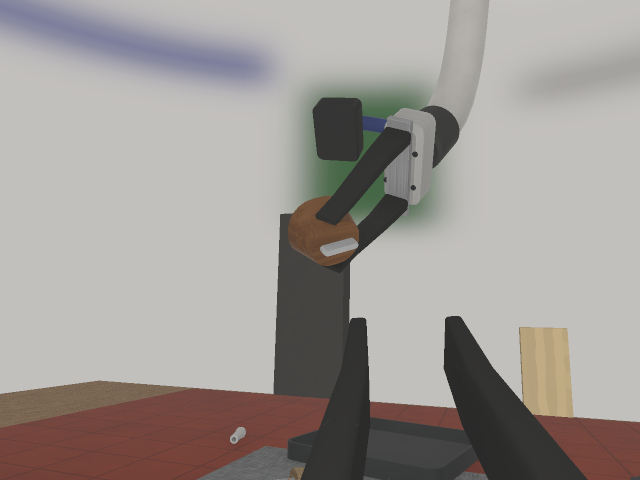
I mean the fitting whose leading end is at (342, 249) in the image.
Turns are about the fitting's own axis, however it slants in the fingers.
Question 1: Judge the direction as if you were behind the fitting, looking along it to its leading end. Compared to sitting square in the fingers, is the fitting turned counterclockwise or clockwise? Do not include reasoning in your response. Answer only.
Counterclockwise
